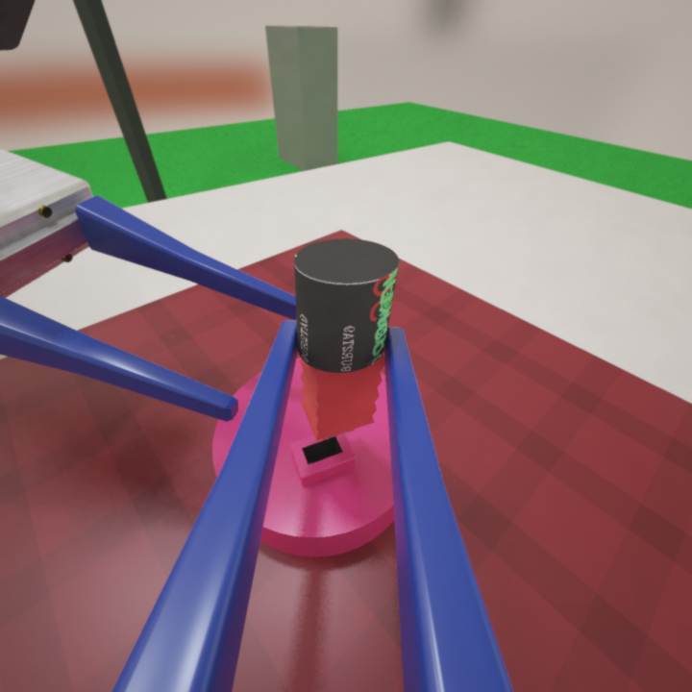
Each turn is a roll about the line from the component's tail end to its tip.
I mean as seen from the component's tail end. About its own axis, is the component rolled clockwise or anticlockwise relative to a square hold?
anticlockwise
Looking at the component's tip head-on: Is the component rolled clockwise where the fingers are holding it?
yes
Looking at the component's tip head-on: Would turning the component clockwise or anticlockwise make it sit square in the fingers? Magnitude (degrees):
anticlockwise, 25 degrees
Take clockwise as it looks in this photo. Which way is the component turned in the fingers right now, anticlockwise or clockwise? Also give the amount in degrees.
anticlockwise, 25 degrees
